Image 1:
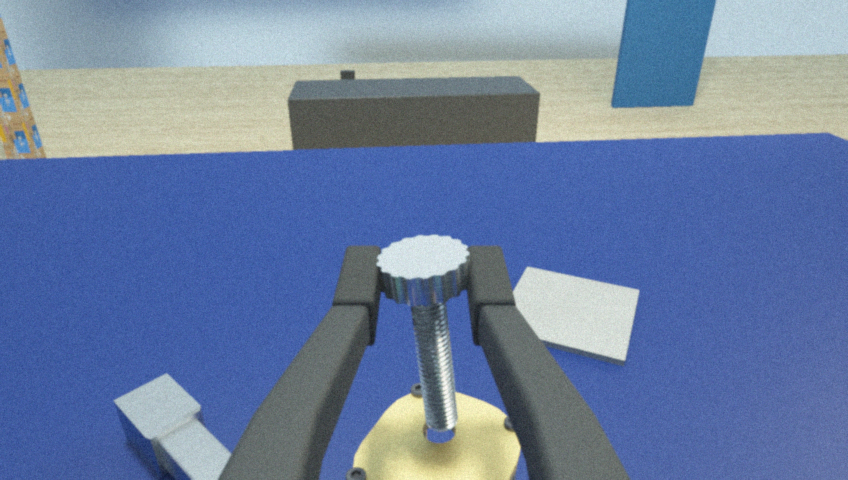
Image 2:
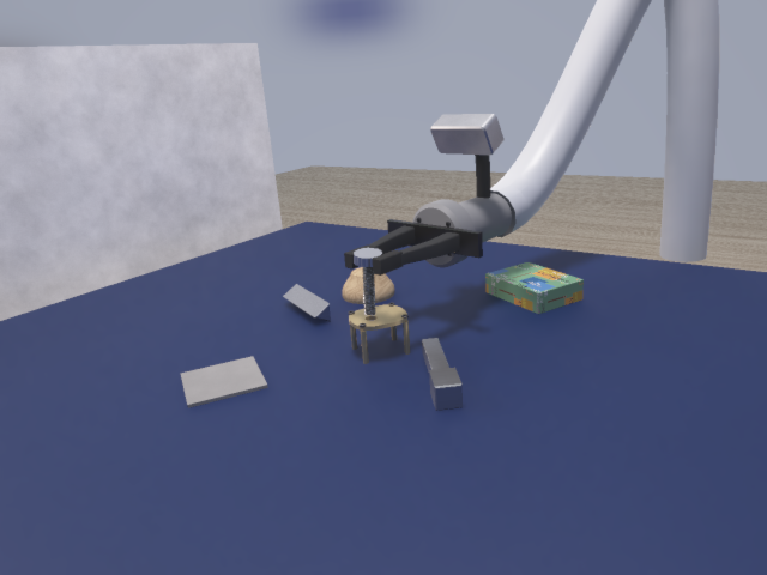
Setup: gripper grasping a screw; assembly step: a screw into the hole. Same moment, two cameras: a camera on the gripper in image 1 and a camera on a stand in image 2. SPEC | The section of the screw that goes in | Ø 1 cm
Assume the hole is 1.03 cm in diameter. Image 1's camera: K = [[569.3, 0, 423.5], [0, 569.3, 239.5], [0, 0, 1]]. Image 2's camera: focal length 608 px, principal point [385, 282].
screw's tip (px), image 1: [441, 420]
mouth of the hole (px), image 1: [439, 429]
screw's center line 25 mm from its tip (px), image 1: [434, 352]
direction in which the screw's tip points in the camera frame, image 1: [0.10, 0.89, 0.43]
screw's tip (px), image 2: [370, 313]
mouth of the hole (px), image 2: [371, 318]
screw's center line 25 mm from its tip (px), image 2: [369, 287]
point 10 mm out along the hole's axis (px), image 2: [370, 307]
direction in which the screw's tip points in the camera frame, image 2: [0.02, 0.91, 0.41]
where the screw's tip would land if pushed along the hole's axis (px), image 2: [370, 318]
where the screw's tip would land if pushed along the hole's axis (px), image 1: [441, 429]

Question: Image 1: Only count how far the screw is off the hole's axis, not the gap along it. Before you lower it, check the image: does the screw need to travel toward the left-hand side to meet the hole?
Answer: Yes

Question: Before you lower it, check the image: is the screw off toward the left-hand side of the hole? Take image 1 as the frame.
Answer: No

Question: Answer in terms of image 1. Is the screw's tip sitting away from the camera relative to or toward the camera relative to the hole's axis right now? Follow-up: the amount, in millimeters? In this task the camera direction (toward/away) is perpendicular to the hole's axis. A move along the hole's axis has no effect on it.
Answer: 0.1 mm away

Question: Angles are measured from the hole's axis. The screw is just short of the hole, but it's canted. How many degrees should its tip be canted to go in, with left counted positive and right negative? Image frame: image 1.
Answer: +6°

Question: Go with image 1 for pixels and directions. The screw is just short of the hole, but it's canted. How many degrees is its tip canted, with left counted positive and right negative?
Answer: -6°

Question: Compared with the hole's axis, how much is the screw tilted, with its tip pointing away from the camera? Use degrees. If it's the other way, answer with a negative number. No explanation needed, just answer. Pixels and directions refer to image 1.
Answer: -1

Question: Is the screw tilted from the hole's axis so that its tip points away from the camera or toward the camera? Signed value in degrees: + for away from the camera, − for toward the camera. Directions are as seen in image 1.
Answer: -1

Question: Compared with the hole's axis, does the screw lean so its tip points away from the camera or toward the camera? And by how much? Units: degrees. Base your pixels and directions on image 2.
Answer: 5° away

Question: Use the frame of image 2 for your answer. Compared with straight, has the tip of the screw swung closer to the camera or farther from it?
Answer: farther
